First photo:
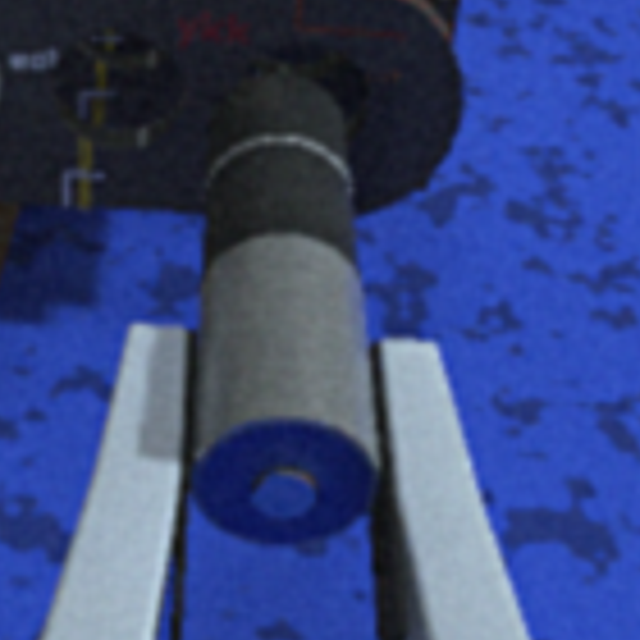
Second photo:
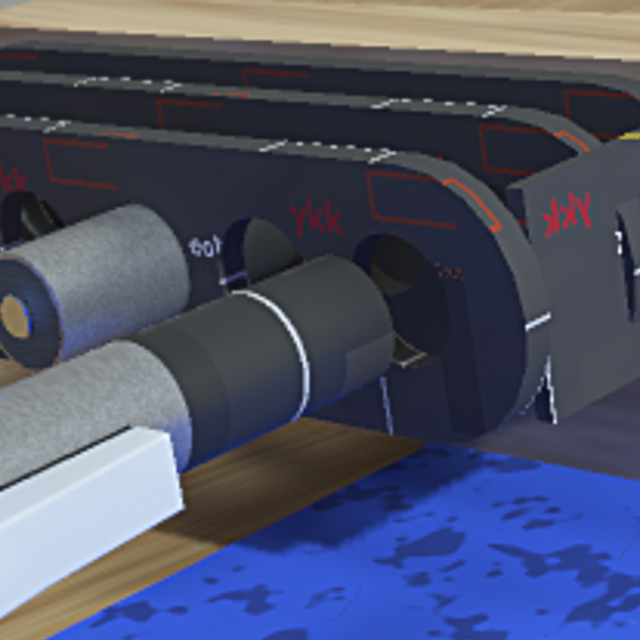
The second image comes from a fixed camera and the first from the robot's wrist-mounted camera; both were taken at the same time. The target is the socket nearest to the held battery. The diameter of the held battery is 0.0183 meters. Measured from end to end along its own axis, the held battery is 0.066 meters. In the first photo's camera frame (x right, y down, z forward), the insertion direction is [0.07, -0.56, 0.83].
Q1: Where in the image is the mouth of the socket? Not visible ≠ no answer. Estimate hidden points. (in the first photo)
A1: [302, 103]

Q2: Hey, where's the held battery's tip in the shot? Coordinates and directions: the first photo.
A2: [276, 132]

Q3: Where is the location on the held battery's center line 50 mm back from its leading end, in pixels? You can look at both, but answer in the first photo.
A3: [282, 382]

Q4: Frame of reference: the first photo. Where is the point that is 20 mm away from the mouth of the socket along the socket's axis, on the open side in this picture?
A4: [308, 184]

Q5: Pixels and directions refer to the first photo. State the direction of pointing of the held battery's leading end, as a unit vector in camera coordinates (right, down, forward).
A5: [0.07, -0.55, 0.83]

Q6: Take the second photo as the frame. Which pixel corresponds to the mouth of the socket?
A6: [396, 300]

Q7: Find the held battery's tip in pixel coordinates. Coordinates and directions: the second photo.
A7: [345, 320]

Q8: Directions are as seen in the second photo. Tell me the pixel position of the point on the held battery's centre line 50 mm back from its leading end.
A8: [55, 449]

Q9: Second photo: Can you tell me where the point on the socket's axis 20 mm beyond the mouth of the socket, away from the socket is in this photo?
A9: [291, 349]

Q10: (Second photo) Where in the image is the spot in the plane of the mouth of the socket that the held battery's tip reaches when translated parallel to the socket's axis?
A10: [378, 305]

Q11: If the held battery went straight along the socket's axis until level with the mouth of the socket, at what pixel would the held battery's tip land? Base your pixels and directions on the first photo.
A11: [275, 108]

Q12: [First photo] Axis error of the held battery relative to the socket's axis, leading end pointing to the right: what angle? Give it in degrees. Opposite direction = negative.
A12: 0

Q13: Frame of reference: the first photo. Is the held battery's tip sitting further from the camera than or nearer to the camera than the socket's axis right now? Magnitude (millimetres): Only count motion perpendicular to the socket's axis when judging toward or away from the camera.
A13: further, 0.5 mm

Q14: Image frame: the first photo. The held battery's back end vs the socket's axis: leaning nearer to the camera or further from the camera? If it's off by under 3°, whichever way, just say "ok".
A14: ok

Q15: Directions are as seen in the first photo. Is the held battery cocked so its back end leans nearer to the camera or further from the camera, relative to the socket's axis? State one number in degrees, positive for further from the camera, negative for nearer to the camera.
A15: -1

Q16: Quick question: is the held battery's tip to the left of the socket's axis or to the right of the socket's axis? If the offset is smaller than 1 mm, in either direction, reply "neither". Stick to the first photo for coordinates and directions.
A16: left
